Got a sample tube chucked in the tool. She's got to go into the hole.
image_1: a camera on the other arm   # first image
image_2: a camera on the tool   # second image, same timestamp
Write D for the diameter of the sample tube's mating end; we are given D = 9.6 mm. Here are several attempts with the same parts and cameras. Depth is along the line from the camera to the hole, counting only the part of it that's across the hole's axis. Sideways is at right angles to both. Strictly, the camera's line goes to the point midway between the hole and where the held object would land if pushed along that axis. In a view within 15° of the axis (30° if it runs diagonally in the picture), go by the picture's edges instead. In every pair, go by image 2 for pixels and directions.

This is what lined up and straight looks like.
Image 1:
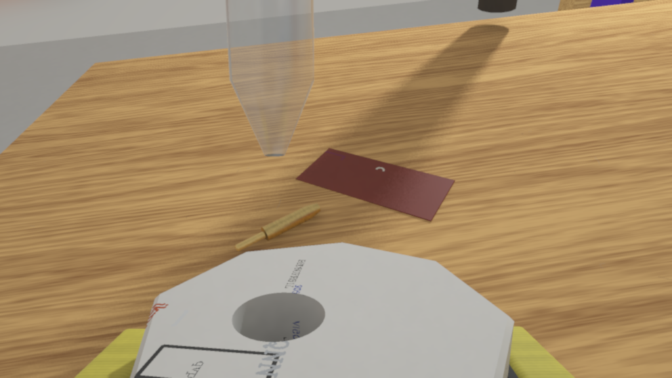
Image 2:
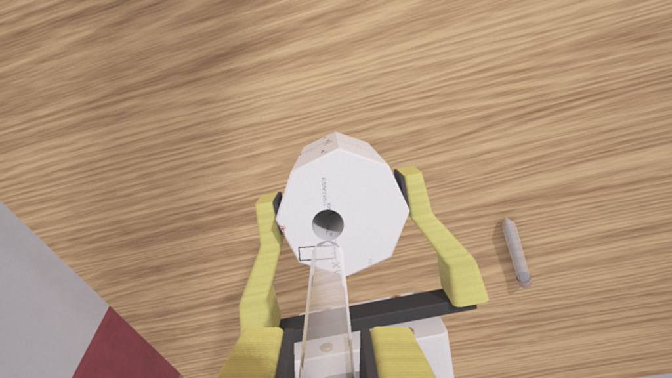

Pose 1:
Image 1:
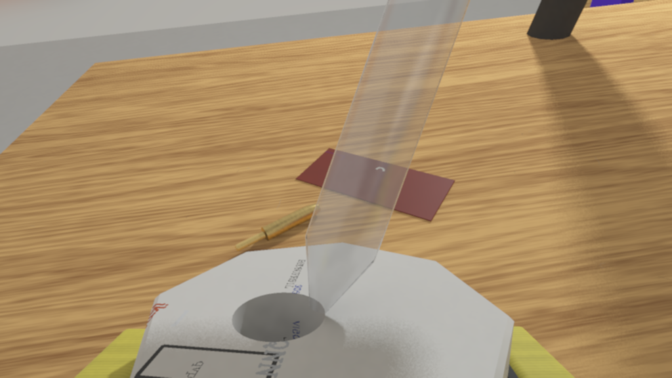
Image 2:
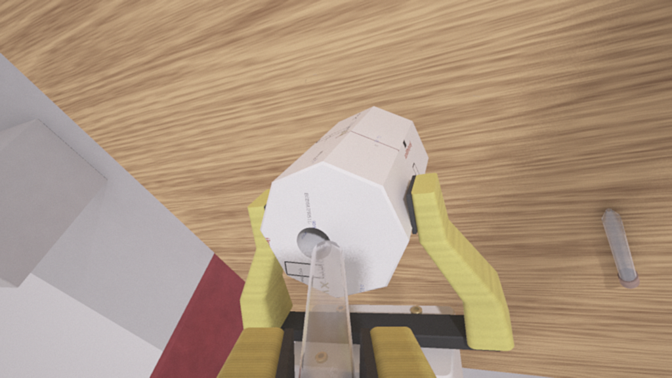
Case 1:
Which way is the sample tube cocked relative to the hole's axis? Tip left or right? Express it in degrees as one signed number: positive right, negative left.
-10
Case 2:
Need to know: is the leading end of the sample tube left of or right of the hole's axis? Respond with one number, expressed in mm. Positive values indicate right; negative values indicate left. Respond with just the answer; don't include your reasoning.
4.1
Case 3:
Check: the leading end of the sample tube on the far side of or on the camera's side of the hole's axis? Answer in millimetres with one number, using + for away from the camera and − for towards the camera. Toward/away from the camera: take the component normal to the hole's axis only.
-3.1
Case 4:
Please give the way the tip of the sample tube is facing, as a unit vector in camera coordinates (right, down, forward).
[-0.02, -0.22, 0.98]
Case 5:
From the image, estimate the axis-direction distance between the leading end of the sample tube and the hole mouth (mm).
1.0 mm

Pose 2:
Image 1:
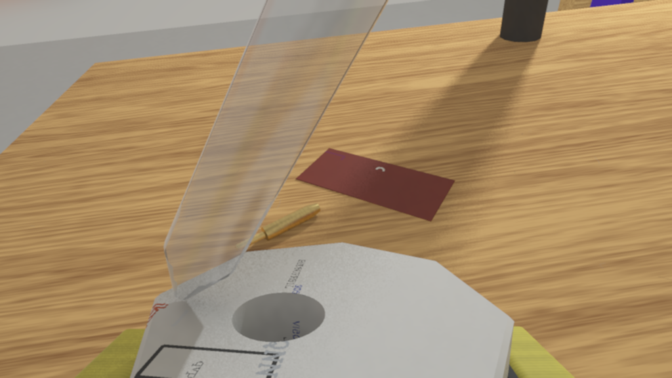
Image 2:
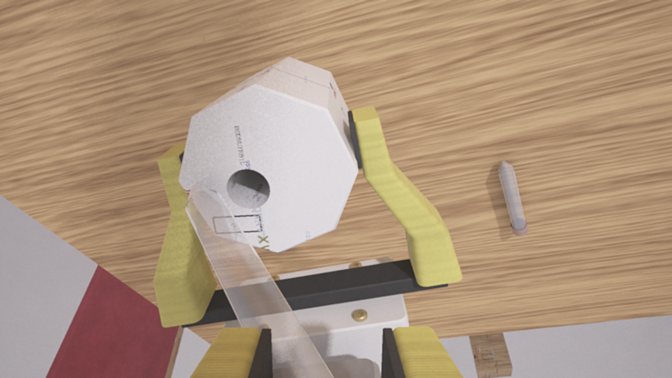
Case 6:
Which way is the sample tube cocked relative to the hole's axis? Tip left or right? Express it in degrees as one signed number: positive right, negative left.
-31
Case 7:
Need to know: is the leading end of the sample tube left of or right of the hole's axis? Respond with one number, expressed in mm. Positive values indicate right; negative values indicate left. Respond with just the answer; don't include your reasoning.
-14.4
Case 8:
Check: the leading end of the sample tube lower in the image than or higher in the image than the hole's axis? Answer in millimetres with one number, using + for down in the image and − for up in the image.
-1.0
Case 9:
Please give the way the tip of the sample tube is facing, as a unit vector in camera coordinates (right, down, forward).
[-0.52, -0.52, 0.68]
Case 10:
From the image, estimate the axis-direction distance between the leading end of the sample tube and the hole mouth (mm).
1.3 mm

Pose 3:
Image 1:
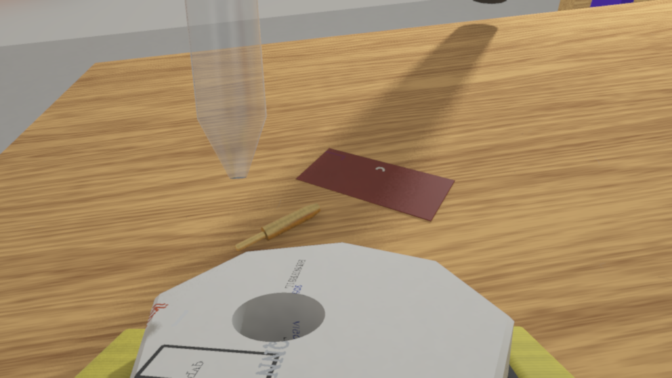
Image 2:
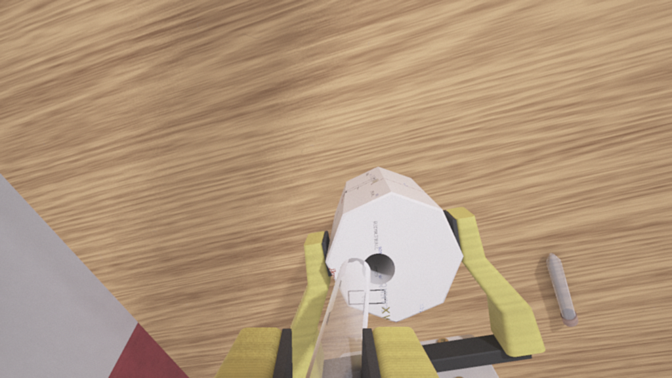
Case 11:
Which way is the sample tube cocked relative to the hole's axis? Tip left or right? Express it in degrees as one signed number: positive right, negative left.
3
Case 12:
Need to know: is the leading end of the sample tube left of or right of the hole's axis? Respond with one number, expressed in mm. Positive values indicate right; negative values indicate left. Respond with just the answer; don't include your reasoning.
-7.4
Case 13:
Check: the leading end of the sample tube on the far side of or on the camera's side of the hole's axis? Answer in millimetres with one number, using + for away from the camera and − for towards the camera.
-8.8
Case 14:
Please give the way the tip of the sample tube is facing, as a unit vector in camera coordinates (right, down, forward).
[0.11, -0.12, 0.99]
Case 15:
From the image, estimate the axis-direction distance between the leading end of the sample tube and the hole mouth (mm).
16.6 mm

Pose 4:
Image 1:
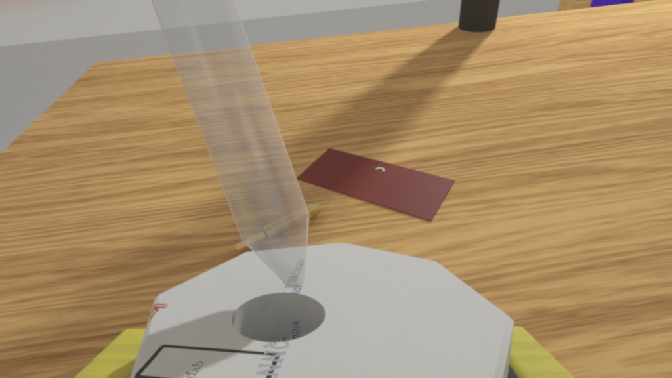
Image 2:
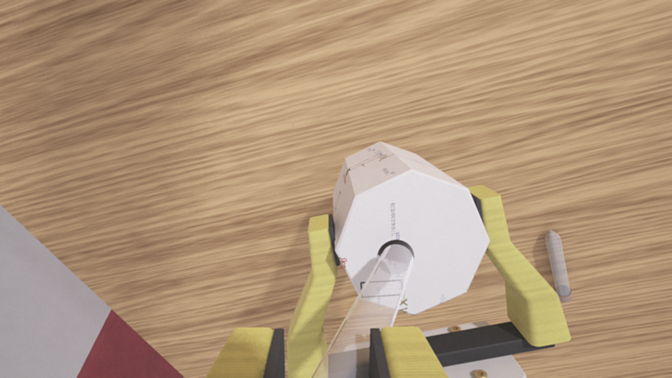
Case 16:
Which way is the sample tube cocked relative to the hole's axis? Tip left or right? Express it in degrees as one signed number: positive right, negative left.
17
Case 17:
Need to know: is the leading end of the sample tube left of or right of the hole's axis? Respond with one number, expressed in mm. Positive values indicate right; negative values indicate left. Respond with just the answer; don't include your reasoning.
2.8
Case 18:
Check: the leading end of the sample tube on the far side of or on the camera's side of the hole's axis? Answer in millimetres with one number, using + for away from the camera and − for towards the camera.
-2.8
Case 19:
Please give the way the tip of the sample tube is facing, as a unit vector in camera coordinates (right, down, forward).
[0.31, -0.20, 0.93]
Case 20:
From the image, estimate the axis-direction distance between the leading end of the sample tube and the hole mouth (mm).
2.7 mm

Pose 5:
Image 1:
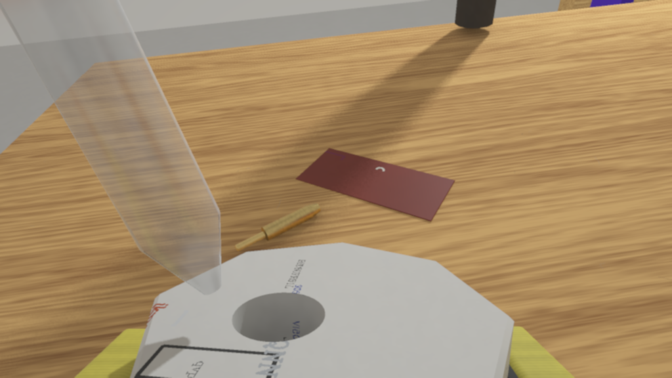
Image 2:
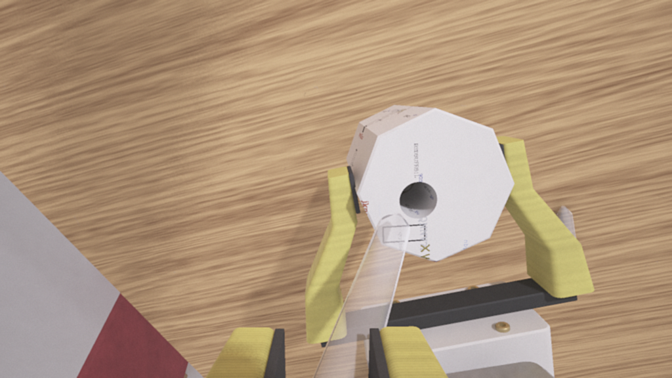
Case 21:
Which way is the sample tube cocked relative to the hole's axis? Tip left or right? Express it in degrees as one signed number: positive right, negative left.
18
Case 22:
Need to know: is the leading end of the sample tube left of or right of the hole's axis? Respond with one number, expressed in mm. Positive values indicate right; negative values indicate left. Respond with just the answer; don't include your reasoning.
-7.3
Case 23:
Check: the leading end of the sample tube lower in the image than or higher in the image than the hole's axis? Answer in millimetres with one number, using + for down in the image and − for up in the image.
3.8
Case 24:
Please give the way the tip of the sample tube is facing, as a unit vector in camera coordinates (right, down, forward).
[0.29, -0.38, 0.88]
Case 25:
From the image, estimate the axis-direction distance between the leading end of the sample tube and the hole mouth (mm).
5.0 mm
